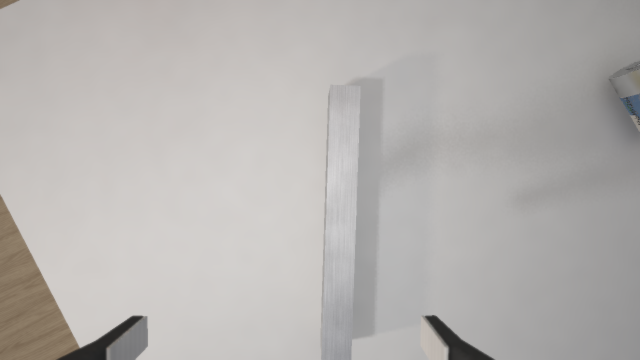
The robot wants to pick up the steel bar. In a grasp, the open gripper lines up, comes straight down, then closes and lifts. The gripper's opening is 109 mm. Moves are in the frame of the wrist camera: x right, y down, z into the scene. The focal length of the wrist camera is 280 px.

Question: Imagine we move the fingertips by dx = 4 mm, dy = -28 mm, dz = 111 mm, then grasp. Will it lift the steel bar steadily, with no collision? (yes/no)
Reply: yes
